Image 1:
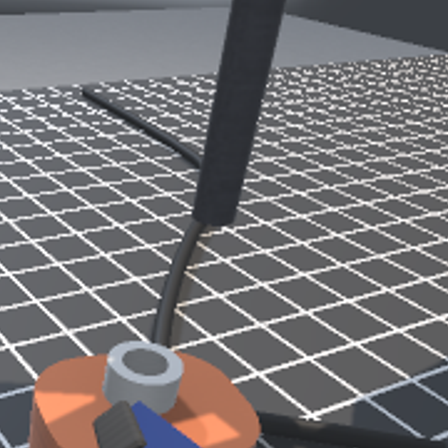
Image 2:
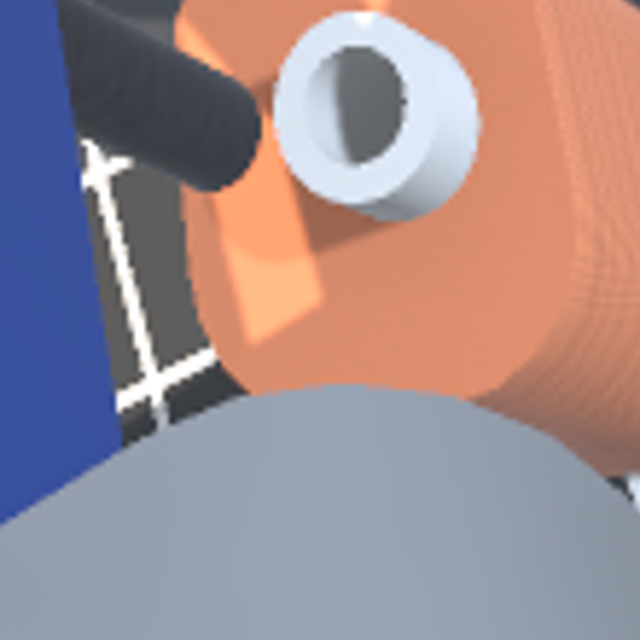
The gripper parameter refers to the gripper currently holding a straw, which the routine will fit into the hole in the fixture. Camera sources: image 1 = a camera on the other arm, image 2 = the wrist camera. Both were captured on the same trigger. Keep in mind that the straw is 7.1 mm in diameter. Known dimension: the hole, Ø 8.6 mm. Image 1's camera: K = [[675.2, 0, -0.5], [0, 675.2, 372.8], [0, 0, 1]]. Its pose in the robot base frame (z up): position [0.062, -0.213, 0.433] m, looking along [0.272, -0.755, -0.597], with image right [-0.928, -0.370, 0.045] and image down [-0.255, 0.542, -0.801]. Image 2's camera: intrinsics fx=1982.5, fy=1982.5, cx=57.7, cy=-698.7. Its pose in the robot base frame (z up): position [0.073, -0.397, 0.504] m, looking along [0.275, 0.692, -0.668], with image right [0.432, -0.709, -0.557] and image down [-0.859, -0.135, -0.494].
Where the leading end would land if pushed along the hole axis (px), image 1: (180, 350)
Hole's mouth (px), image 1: (145, 362)
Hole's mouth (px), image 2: (354, 104)
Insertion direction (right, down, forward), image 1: [-0.04, 0.80, 0.60]
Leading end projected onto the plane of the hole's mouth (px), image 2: (399, 212)
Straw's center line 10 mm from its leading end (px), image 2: (128, 90)
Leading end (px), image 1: (213, 216)
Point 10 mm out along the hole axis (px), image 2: (290, 73)
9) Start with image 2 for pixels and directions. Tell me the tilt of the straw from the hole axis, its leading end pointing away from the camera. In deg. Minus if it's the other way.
-1
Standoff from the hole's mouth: 26.9 mm
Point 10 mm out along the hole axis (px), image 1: (155, 315)
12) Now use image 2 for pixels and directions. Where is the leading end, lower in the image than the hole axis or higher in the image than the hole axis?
Lower
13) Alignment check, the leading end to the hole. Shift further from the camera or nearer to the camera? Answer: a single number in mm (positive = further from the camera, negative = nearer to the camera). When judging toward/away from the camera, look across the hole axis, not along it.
6.3
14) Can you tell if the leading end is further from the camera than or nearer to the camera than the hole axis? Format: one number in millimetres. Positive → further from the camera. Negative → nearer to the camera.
-6.3
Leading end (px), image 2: (213, 133)
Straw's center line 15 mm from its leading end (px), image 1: (232, 124)
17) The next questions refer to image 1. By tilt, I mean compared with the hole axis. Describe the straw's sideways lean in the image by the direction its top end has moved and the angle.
Left, 2°
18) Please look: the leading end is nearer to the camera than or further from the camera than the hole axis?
Further
